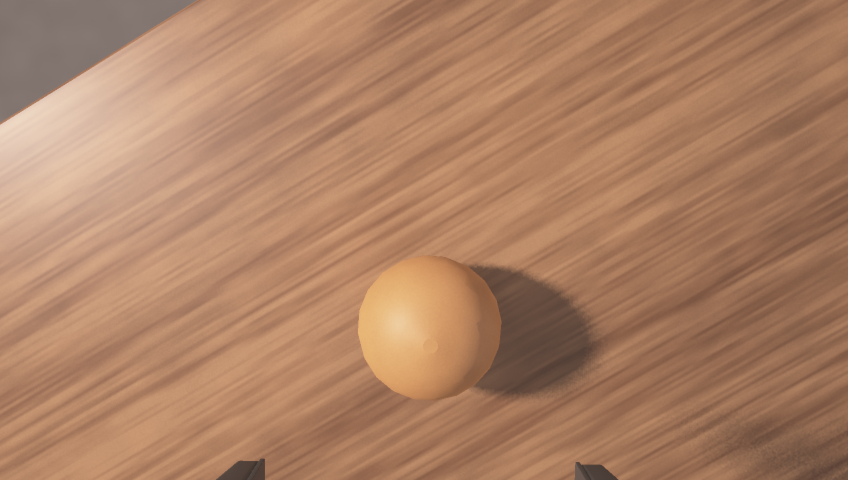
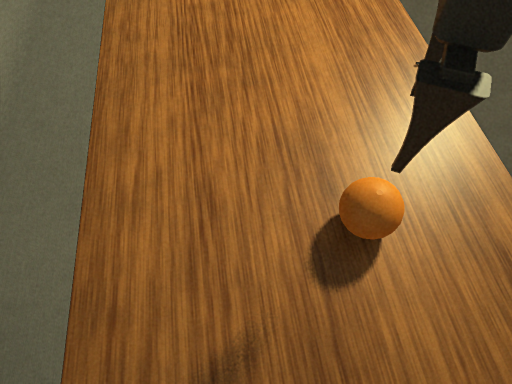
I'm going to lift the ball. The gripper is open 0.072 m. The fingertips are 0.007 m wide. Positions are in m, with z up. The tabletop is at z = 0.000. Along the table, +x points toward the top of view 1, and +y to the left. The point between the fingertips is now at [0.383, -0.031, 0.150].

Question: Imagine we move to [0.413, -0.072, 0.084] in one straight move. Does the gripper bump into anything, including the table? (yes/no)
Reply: no
